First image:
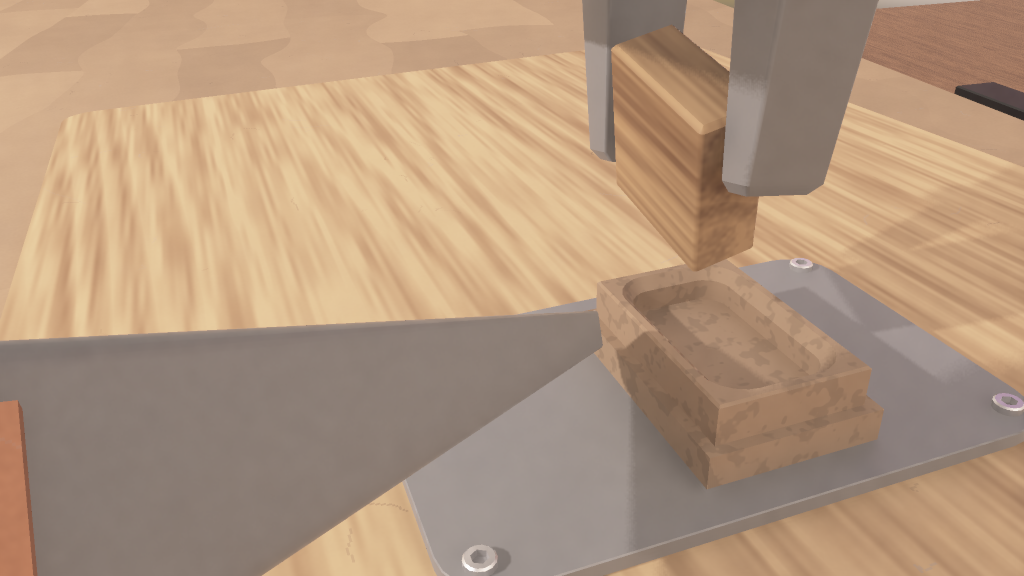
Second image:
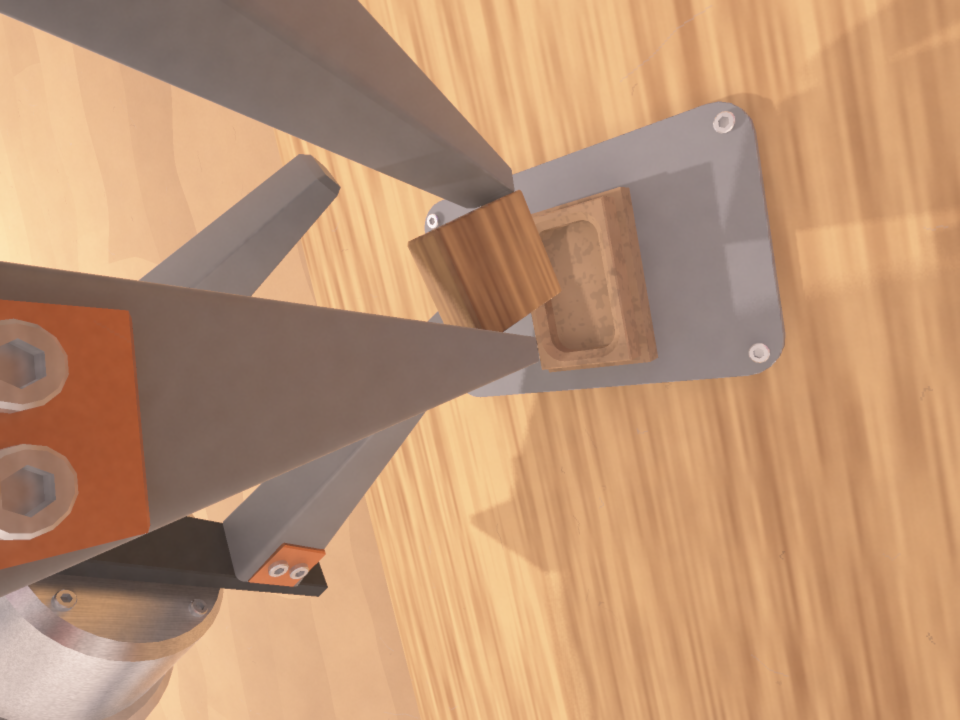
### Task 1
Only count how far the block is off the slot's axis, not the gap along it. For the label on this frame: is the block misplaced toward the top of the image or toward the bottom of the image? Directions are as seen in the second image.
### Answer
Top

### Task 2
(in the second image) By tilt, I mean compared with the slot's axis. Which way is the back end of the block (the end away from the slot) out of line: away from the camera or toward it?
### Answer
Away from the camera

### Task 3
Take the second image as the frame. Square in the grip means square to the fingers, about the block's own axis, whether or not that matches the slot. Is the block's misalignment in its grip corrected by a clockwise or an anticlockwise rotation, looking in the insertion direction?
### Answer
Anticlockwise

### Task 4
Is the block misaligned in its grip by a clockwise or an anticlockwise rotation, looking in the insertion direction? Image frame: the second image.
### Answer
Clockwise

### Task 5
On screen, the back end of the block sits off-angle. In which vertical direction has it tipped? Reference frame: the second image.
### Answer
Down

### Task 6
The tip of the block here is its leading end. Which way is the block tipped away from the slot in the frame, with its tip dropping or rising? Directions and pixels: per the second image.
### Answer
rising

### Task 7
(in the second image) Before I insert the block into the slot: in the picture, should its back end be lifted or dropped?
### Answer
Lifted

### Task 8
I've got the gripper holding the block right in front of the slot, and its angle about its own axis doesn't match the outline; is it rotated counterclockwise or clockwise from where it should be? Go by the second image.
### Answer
It's rotated 3° counterclockwise from where it should be.

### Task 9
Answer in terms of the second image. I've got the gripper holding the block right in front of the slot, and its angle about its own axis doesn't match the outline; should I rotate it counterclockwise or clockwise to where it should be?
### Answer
Rotate it 3° clockwise.

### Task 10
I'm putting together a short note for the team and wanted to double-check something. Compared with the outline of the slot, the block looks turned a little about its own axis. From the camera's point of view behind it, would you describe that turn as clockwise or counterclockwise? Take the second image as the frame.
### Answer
Counterclockwise

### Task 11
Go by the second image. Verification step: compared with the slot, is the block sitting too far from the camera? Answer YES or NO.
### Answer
YES

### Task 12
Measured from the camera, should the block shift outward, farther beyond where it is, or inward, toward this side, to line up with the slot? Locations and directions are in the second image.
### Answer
Inward

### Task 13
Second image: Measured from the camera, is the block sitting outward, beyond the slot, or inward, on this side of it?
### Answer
Outward
